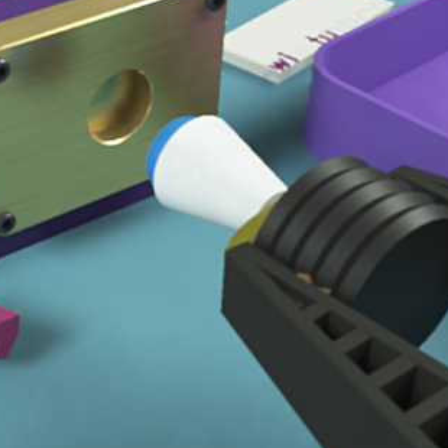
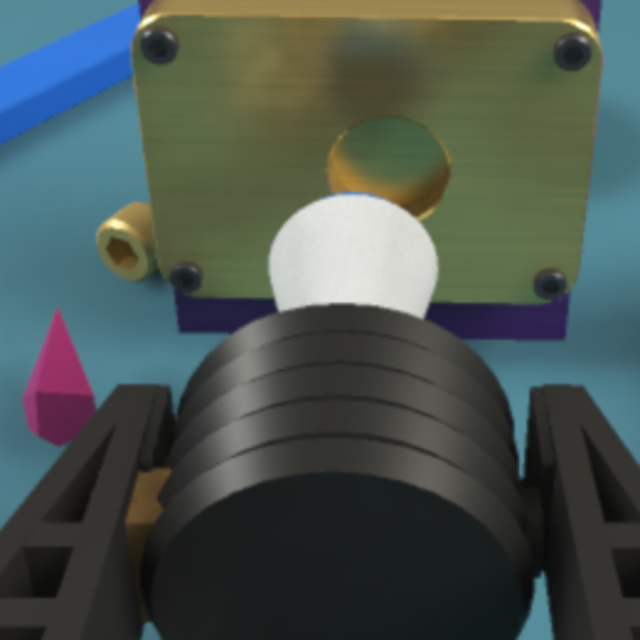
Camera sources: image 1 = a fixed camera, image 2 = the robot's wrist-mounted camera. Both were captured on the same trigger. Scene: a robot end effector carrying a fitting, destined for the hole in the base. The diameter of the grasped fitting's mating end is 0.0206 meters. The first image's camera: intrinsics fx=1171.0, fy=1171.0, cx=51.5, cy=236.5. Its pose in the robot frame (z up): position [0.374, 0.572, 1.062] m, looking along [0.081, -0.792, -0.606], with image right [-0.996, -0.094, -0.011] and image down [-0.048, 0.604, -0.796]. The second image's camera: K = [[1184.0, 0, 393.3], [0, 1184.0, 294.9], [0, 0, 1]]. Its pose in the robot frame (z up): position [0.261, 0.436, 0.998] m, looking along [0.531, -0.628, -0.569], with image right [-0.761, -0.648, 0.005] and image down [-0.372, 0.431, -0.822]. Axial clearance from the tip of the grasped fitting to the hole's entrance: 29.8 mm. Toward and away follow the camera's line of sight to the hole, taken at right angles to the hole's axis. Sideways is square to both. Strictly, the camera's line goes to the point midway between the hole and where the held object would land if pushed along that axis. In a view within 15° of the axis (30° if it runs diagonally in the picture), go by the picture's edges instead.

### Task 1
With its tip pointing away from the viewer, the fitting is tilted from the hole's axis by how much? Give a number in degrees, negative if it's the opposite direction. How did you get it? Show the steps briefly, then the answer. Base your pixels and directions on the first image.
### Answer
If it were straight, the fitting would be seen about 50° from end-on
It's seen about 50° from end-on
Its back end leans 50 - 50 = 0°
Final answer: 0
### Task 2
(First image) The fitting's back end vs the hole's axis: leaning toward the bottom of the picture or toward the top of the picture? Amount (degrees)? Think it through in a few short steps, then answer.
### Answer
Tip at (175, 152)
50 mm back along its center line: (319, 243)
If it were straight, that would be at (313, 252)
The difference has a component of 10.5 px toward the top of the picture
At about 4.46 px/mm, that's 10.5 / 4.46 = 2.4 mm
Its back end leans asin(2.4 / 50) = 3° that way, so its tip points toward the bottom of the picture
Final answer: 3° up
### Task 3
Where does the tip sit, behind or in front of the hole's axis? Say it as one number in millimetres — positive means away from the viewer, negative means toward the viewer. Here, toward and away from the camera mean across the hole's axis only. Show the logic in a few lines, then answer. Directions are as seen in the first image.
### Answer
The first image: tip at (175, 152), hole at (120, 107)
The second image: tip at (354, 246), hole at (389, 173)
Let g be the gap along the axis, d the offset away from the first image's camera, and s the offset downward in the first image
s ≈ 1.0 mm
In the first image it looks 18.1 mm out along the axis: 0.73 g + 0.69 d = 18.1
In the second image it looks -4.7 mm across the axis (right is positive): 0.74 d - 0.67 s = -4.7
Solving: g = 29.9 mm, d = -5.4 mm
Final answer: -5.4
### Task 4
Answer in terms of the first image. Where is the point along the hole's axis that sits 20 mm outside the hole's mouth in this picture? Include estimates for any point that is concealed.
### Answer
(165, 139)
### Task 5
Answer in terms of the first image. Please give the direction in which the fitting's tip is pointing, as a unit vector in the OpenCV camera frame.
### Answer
[-0.58, -0.46, 0.67]
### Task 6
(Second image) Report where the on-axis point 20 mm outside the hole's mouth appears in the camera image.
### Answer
(385, 231)
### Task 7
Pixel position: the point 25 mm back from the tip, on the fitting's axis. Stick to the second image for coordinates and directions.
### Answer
(350, 337)
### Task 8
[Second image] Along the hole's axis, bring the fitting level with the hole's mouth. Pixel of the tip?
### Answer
(364, 157)
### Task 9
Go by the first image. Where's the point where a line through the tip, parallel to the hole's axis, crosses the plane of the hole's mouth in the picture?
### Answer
(107, 102)
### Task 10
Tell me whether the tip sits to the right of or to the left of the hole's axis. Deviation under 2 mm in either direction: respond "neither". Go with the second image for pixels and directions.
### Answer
Left
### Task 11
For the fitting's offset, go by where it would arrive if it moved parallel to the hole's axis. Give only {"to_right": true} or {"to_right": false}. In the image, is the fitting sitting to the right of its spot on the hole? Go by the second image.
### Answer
{"to_right": false}
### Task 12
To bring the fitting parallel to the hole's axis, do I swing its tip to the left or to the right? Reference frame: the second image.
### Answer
Right
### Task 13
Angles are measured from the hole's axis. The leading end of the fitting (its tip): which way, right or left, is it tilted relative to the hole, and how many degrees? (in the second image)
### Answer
Left, 2°
